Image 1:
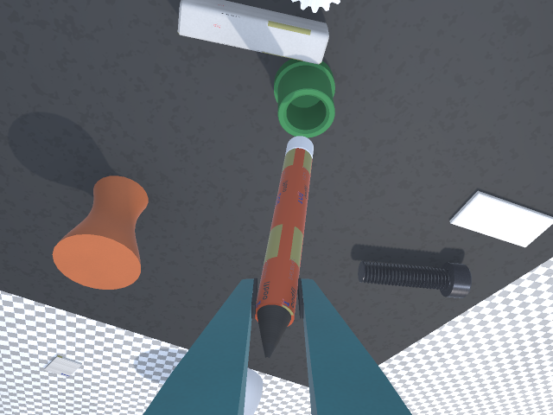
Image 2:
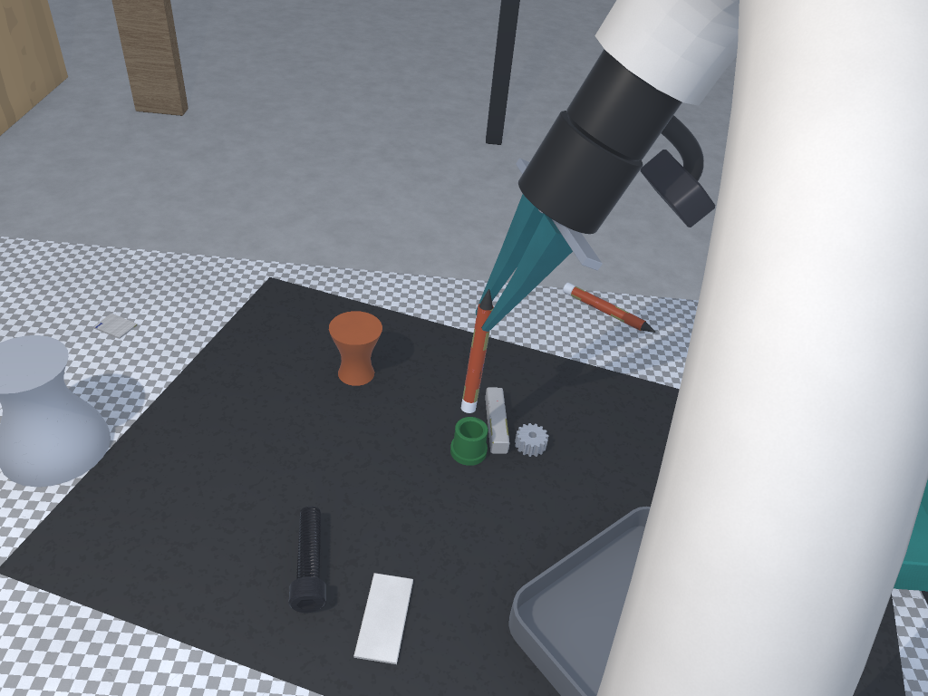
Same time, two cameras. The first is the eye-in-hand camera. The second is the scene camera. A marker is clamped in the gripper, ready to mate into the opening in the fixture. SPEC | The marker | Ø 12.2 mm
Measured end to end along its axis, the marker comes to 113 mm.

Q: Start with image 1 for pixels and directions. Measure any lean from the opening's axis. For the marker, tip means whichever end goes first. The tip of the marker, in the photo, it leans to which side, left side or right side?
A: right
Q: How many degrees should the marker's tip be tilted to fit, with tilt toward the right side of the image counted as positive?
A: -6.3°
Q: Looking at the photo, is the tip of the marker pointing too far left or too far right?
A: It's pointing too far right.
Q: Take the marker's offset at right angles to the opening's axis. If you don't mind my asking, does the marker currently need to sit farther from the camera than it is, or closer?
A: closer
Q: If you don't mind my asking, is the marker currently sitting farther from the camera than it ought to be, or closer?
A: farther
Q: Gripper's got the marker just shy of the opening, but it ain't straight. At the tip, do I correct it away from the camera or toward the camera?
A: Toward
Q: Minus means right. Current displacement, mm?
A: 3.8 mm
